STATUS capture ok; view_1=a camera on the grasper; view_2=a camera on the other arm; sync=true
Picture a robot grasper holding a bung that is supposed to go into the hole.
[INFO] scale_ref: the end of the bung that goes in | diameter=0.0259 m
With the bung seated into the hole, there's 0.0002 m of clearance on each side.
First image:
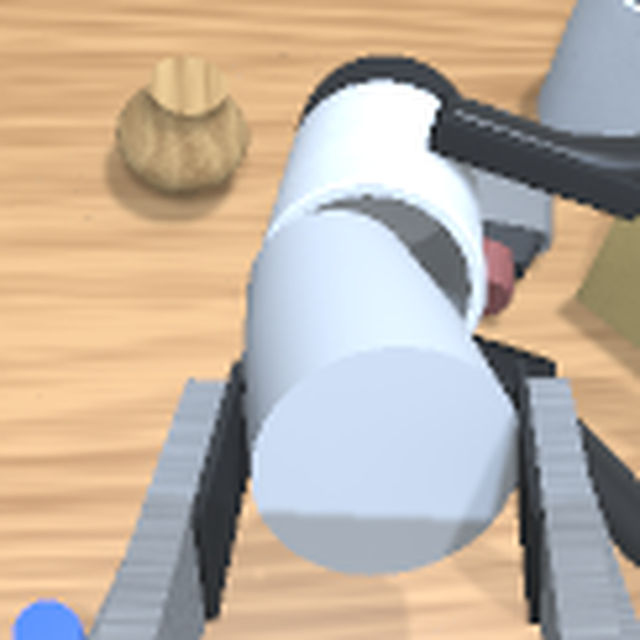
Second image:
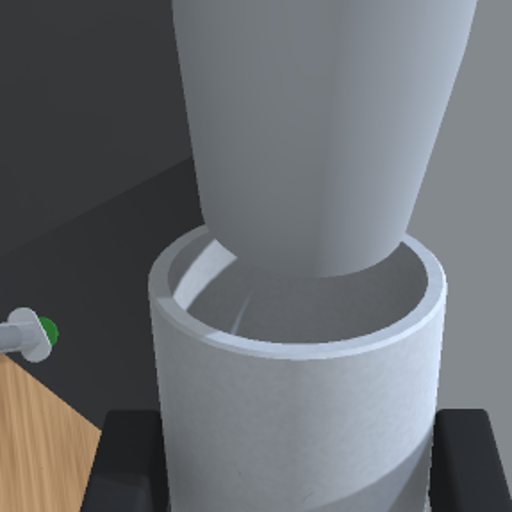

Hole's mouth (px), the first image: (370, 288)
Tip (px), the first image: (331, 287)
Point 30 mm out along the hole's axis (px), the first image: (358, 408)
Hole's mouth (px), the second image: (298, 273)
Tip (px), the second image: (305, 208)
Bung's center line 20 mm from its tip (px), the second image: (321, 28)
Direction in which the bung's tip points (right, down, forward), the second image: [-0.12, 0.65, 0.75]
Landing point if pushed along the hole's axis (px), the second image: (305, 248)
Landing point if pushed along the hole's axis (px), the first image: (333, 271)
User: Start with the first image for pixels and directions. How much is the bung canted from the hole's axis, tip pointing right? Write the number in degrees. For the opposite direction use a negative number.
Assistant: -12
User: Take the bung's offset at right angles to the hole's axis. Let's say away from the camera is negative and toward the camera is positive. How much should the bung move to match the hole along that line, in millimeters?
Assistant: -1.7 mm
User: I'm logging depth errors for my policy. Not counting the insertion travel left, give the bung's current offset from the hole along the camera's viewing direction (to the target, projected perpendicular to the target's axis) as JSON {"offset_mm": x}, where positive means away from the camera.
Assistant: {"offset_mm": -1.7}
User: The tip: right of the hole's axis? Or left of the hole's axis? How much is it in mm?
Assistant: Left, 5.0 mm
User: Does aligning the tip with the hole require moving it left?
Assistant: No
